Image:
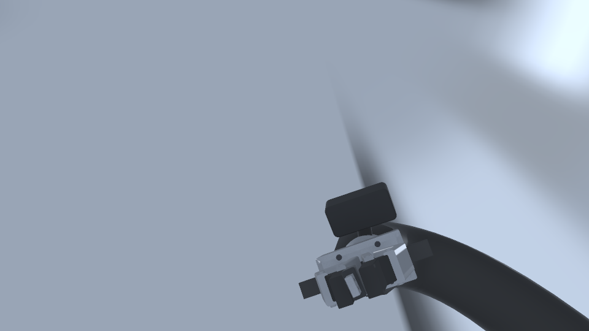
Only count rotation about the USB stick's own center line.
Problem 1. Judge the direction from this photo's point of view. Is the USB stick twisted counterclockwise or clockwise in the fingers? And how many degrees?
counterclockwise, 6°
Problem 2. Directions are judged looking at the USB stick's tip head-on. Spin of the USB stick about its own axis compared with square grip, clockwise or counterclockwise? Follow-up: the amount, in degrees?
counterclockwise, 6°
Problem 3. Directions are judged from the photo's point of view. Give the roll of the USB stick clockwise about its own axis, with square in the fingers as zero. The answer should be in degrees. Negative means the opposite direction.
-6
